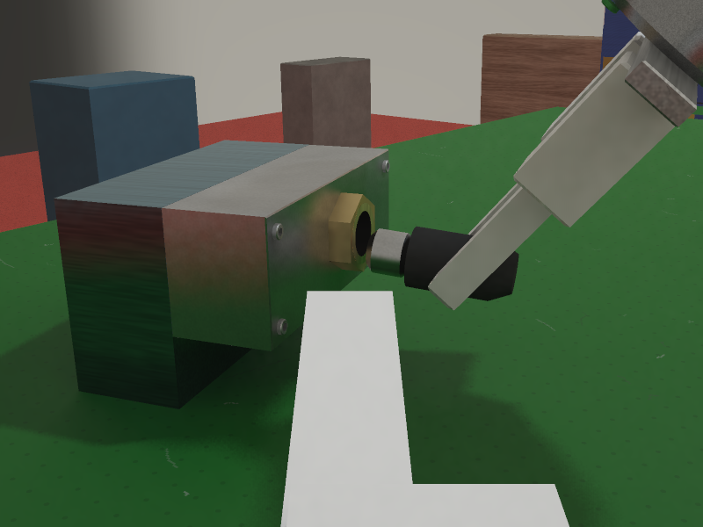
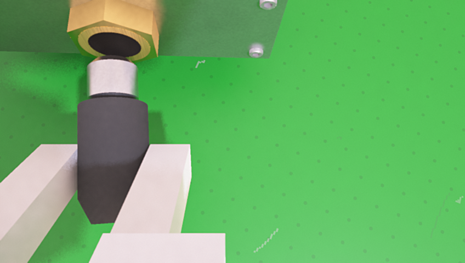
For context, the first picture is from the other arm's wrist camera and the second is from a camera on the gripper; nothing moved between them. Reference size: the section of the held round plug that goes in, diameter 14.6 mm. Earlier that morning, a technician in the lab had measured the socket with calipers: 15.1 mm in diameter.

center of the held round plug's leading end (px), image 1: [370, 249]
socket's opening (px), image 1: [363, 233]
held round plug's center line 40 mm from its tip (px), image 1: [491, 270]
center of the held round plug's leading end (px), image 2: [112, 61]
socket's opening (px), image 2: [115, 45]
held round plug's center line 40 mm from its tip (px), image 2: [115, 195]
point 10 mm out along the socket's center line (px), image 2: [112, 76]
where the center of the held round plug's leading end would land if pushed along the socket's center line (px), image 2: [113, 53]
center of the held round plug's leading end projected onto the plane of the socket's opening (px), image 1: [361, 248]
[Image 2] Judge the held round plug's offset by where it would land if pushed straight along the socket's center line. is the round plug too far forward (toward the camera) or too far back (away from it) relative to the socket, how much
too far back, 5.0 mm
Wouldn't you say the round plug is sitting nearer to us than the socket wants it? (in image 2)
No
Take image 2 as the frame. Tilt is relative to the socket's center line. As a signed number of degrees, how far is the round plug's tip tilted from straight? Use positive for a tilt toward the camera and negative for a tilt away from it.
+4°
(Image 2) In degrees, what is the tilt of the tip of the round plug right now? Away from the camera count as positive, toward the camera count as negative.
-4°
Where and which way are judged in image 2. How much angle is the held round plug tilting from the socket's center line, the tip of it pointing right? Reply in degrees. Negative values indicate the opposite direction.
-6
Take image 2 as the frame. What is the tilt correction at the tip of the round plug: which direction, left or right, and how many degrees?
Right, 6°
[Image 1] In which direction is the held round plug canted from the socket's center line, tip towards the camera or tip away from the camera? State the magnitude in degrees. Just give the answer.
towards, 6°
